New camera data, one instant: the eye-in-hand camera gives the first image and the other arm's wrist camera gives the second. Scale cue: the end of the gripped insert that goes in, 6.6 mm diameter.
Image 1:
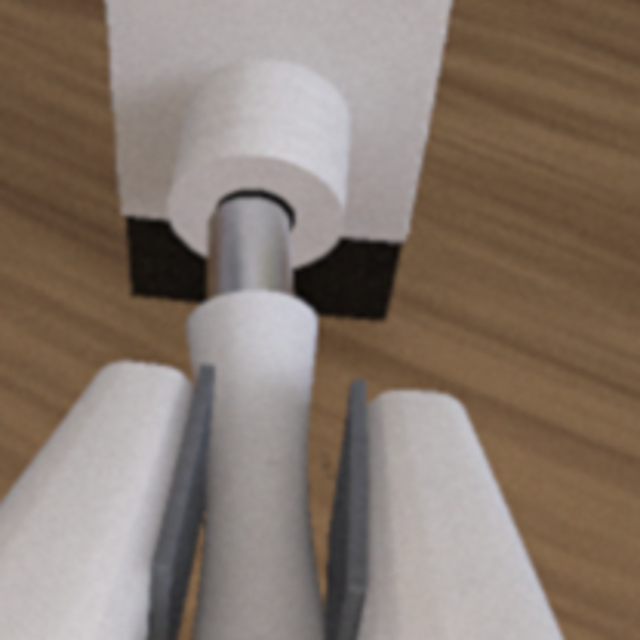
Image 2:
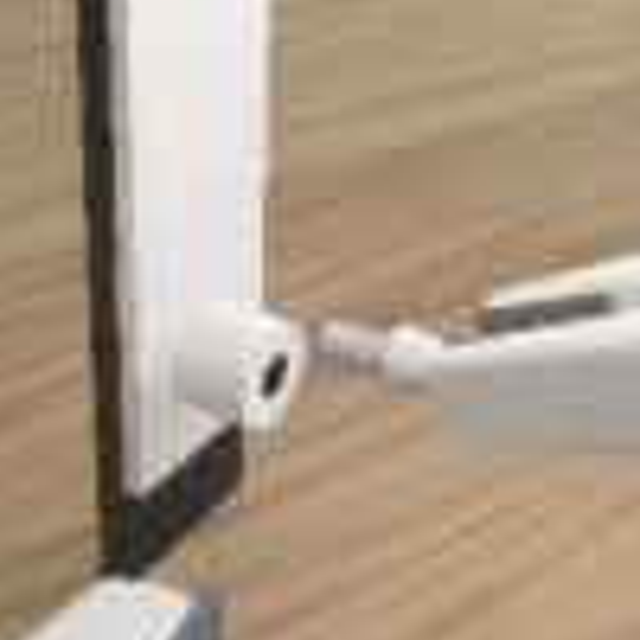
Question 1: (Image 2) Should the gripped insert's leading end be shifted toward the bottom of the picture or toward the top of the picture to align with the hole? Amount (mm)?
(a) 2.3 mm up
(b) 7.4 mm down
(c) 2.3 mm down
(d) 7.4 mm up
b
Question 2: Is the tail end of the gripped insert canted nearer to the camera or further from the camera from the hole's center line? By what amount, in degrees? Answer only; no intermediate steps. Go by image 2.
7° further
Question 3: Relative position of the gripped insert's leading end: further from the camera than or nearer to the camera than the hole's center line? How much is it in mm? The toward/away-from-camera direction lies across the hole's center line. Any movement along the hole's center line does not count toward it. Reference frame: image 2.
5.5 mm nearer
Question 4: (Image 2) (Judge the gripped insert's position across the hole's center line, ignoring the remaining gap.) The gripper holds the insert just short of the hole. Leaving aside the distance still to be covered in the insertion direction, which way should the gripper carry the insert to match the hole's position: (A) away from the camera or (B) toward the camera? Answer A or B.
A
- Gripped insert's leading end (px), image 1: (248, 222)
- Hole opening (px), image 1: (255, 216)
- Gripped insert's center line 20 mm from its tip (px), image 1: (255, 444)
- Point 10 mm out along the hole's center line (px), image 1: (243, 304)
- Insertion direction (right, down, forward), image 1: [0.15, -0.67, 0.72]
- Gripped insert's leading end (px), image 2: (327, 340)
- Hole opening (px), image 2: (274, 376)
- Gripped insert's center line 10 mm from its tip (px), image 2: (393, 358)
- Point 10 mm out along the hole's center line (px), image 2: (333, 397)
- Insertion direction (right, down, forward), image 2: [-0.90, -0.28, 0.33]
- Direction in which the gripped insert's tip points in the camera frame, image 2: [-0.95, -0.25, 0.20]
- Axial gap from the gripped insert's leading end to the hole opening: 8.6 mm
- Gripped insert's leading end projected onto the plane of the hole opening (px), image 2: (275, 322)
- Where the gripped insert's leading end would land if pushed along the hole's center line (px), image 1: (258, 145)
